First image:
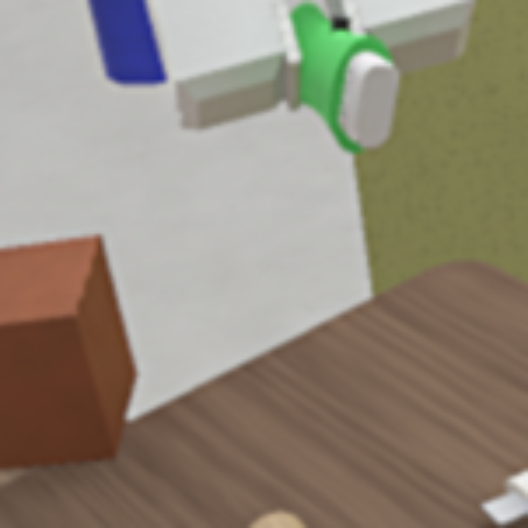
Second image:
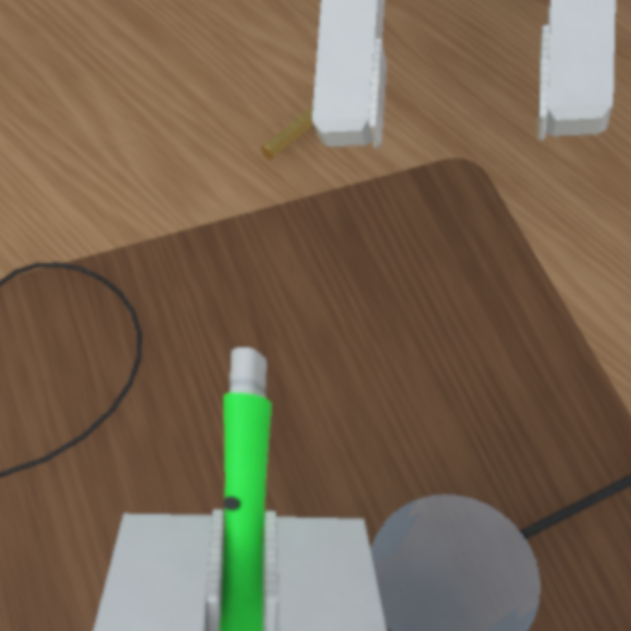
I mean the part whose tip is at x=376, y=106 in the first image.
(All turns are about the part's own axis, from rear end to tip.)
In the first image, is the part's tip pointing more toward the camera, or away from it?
Toward
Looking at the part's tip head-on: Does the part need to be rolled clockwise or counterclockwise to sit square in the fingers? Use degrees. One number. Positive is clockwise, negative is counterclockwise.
-21
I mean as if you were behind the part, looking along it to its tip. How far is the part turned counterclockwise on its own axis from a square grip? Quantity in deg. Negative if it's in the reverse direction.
+21
